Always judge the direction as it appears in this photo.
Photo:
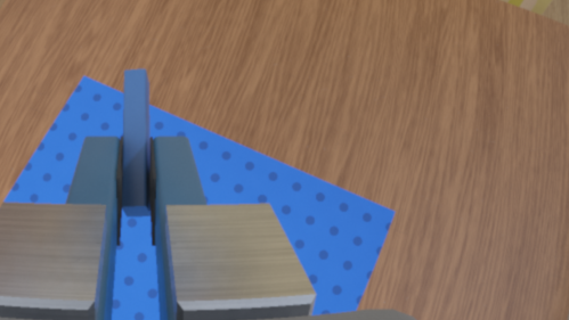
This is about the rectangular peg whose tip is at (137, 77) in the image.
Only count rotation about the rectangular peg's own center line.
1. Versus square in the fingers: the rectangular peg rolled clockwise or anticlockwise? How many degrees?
Anticlockwise, 9°
